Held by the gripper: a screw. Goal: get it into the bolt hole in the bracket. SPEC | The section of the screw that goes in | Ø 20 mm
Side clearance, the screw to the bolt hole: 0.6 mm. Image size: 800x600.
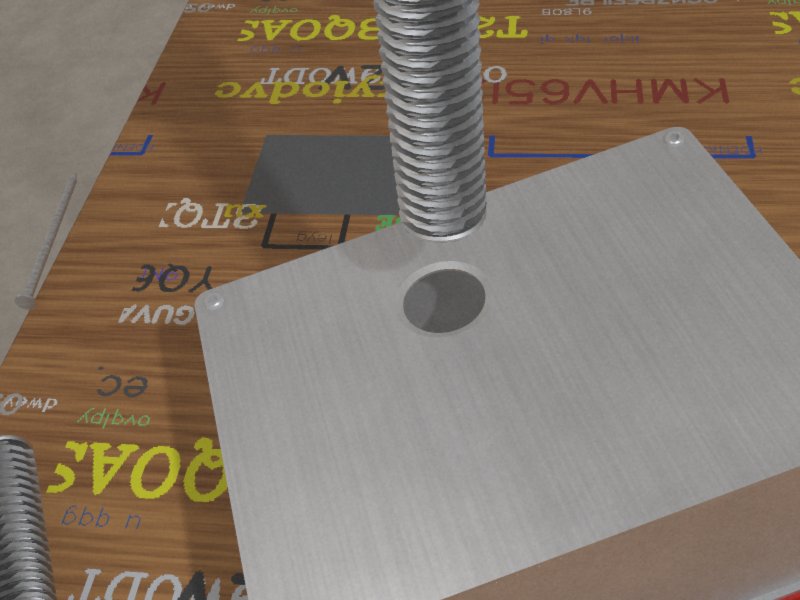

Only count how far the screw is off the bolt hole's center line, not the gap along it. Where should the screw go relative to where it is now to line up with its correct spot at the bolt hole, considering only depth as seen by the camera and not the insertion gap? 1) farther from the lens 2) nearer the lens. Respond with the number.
1
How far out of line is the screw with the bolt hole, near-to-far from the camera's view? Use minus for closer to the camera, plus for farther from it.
-6.1 mm
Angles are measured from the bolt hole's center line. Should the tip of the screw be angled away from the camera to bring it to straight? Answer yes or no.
yes
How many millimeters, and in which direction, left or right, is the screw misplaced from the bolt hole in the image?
4.4 mm, right
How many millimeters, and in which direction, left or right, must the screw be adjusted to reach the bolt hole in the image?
4.4 mm, left
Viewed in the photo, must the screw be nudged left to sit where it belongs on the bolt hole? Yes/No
Yes
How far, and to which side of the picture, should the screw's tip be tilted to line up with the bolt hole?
7° to the right
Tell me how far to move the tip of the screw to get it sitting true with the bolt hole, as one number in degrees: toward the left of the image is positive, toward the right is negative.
-7°
